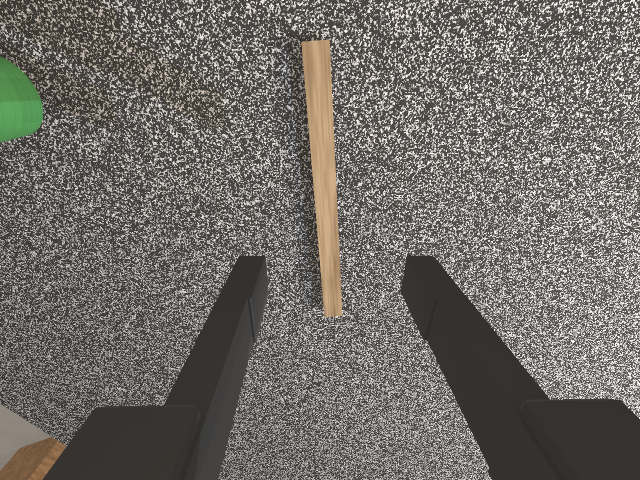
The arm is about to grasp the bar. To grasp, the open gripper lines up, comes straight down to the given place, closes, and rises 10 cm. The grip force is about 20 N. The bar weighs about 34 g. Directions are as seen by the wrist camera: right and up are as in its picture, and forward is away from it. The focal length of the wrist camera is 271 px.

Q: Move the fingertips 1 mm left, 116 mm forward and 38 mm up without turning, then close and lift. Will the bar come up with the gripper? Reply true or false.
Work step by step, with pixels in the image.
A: Open fingertips: (292, 213) and (361, 213)
Their height above the table: 9 mm
Way in: clear.
The fingers overlap it by 4 mm from their tips.
Width at the pads: 19 mm
Once gripped, the pads press on it head-on.
Weight: about 34 g
Center of mass: (326, 206), 6 mm horizontally from the middle of where it's gripped
The pads can hold that.
Answer: true
